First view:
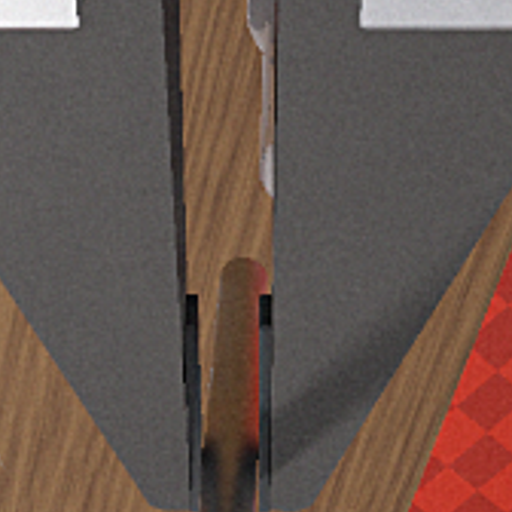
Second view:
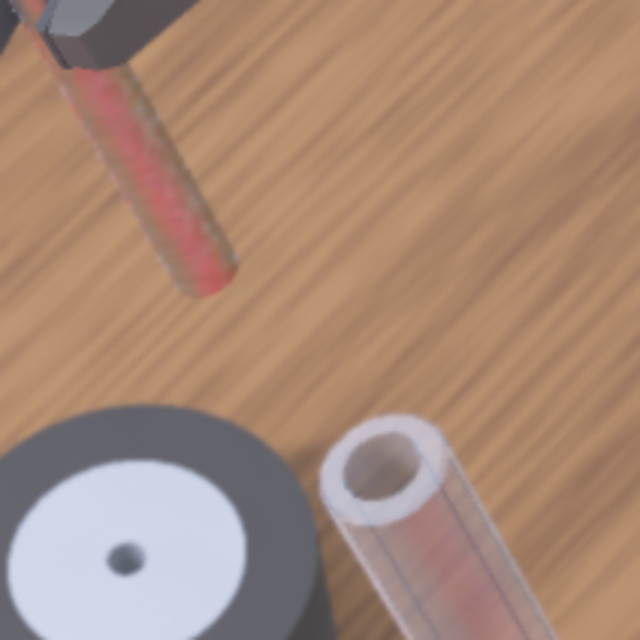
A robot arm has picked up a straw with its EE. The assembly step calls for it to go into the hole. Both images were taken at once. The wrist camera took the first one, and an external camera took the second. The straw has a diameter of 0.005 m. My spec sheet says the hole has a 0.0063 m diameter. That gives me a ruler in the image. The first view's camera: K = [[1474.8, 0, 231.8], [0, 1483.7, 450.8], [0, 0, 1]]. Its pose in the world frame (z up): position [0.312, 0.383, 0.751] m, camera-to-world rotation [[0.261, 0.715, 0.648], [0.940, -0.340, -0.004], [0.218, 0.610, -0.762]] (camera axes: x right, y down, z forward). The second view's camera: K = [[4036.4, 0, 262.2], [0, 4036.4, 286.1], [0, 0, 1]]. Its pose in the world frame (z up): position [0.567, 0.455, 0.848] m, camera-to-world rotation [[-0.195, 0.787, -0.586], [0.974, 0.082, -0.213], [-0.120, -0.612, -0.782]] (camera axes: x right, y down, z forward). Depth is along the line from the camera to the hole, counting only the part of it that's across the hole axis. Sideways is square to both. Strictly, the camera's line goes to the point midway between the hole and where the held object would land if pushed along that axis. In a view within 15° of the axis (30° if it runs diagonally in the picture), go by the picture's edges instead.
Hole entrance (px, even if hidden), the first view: [304, 173]
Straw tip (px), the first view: [243, 277]
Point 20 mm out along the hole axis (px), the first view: [305, 276]
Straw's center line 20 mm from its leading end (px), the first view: [234, 398]
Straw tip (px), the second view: [207, 272]
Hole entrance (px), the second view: [382, 466]
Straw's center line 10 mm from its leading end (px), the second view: [153, 178]
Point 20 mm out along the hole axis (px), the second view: [284, 301]
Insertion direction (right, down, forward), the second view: [0.36, 0.61, 0.70]
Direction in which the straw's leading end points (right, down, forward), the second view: [0.36, 0.65, 0.67]
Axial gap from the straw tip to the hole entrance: 21.2 mm
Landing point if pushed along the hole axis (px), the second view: [312, 446]
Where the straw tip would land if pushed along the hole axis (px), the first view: [247, 167]
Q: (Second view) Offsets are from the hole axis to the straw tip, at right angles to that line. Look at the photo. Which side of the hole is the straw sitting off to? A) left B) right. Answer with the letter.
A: A
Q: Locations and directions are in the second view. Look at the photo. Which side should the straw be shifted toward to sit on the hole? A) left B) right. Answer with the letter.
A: B
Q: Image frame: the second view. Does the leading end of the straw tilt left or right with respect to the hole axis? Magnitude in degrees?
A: Left, 1 deg
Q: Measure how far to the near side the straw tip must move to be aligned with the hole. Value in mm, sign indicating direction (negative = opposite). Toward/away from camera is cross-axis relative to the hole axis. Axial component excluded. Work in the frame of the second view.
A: +5.3
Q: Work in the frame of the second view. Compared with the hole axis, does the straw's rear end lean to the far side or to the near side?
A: Far side
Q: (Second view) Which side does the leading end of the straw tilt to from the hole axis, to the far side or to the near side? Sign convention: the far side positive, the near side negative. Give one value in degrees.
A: -2
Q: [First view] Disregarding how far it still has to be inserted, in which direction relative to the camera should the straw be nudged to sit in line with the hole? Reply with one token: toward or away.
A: away
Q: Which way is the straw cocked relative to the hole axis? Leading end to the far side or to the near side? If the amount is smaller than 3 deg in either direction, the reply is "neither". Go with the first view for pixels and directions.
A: neither
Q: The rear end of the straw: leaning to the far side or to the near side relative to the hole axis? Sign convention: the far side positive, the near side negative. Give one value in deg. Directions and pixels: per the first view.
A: -2
